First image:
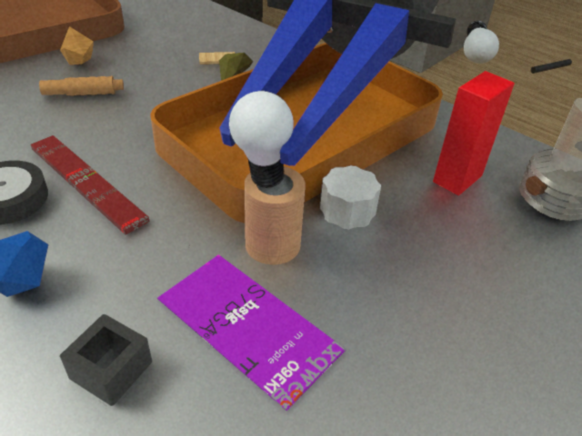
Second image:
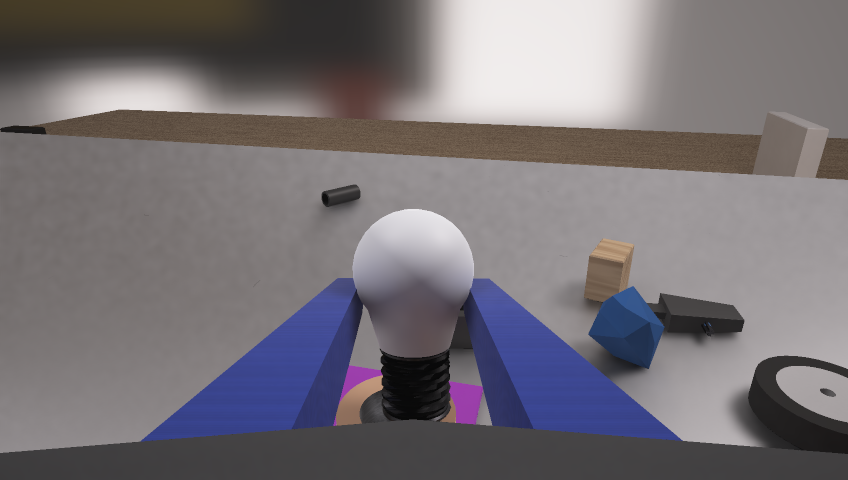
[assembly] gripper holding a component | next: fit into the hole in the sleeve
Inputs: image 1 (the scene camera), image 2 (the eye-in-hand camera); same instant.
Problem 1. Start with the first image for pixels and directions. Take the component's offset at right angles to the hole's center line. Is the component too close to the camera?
No.
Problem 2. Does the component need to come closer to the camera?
Yes.
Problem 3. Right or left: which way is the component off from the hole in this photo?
It's off to the left.
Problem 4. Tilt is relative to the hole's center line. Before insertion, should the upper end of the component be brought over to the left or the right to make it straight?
right
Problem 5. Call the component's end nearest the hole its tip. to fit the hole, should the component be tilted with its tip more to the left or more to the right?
left
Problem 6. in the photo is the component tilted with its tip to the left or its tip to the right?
right
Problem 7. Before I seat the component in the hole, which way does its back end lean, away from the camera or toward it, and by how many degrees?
Toward the camera, by 12 degrees.
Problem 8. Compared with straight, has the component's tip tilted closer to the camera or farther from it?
Farther from the camera.
